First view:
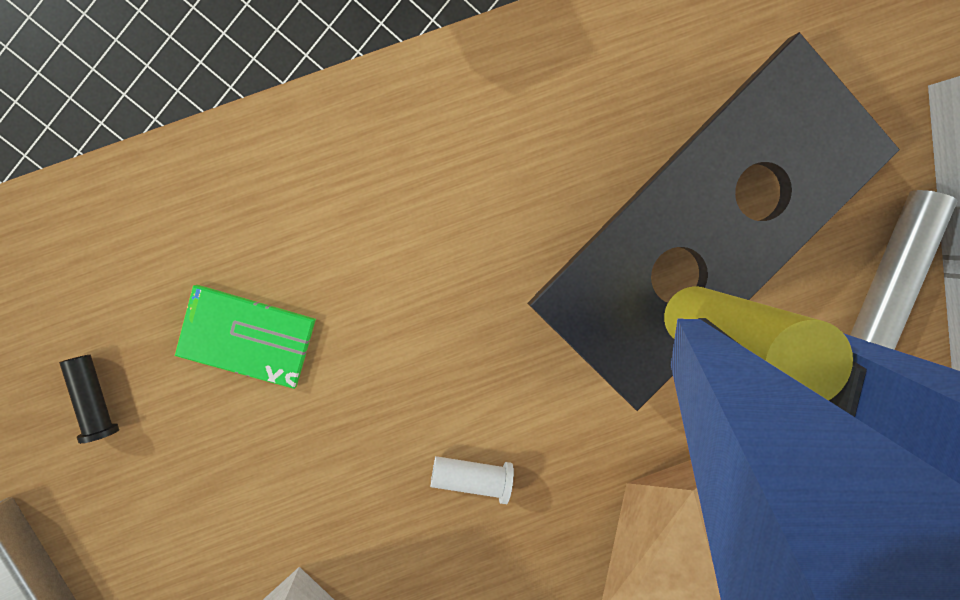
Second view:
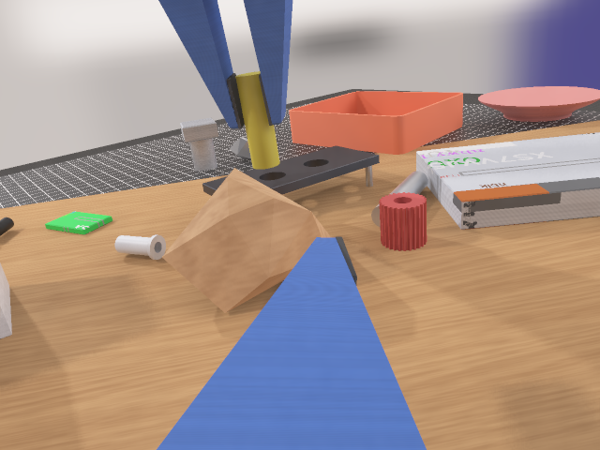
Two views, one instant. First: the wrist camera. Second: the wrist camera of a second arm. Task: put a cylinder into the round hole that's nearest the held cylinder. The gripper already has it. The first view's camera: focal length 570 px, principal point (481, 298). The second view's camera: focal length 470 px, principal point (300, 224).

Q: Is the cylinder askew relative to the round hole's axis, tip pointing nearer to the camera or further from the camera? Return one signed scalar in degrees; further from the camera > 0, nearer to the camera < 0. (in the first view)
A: 1
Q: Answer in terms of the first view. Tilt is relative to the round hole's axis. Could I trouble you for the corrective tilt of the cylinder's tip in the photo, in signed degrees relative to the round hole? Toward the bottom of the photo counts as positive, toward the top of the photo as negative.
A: +2°
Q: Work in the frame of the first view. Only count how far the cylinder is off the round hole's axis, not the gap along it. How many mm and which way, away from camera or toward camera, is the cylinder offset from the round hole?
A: 3 mm away from the camera.
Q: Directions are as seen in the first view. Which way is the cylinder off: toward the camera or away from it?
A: Away from the camera, 3 mm.
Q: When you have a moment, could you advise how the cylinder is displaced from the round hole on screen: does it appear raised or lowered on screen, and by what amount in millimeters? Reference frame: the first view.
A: Lowered, 11 mm
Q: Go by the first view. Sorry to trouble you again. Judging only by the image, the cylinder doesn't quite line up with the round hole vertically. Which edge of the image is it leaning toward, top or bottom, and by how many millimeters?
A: Bottom, 11 mm
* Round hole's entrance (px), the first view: (679, 276)
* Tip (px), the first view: (693, 316)
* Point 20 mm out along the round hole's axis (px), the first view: (709, 281)
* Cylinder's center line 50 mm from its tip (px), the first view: (792, 356)
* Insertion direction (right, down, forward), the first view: [-0.07, -0.11, 0.99]
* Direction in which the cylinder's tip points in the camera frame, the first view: [-0.04, -0.14, 0.99]
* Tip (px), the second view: (266, 164)
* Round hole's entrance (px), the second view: (272, 176)
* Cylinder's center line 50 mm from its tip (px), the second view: (252, 83)
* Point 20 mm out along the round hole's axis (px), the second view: (268, 146)
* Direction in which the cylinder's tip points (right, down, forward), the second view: [0.14, 0.90, 0.40]
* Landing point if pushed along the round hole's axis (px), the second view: (268, 181)
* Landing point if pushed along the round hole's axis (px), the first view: (678, 311)
